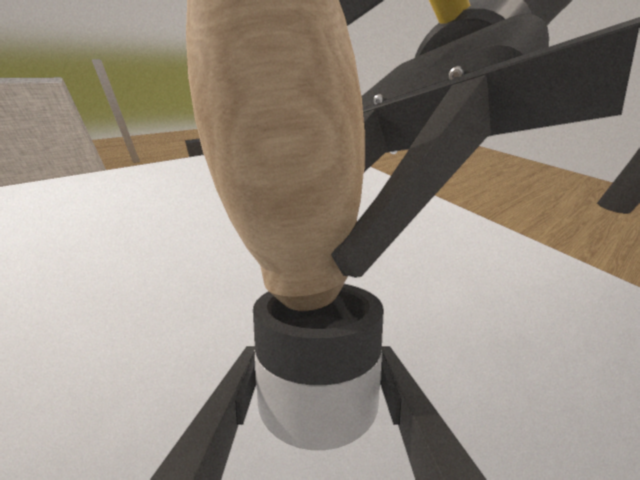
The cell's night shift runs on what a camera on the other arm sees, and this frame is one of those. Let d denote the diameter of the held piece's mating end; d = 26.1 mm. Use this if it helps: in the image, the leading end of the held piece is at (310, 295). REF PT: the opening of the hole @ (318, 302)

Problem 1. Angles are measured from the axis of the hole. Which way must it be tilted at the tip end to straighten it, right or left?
left

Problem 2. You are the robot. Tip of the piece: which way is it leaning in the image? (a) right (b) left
a

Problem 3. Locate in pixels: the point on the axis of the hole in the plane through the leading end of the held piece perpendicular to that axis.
(318, 296)

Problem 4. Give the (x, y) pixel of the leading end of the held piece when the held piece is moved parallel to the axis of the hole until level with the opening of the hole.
(310, 302)

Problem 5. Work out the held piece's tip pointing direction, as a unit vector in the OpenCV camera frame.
[0.14, 0.95, 0.28]

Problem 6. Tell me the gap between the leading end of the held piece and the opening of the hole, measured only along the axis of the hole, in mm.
2 mm

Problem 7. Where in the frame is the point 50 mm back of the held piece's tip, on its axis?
(282, 122)

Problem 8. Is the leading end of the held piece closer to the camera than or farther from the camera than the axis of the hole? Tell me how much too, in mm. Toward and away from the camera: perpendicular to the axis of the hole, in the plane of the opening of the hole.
0 mm

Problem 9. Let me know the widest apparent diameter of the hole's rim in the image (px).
96 px

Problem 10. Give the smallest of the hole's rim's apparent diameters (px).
41 px

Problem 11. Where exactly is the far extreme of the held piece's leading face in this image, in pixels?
(310, 284)

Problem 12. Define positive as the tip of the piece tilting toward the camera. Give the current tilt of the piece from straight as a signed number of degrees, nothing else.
-5

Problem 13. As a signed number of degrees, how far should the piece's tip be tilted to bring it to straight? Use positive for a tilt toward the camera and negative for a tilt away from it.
+5°
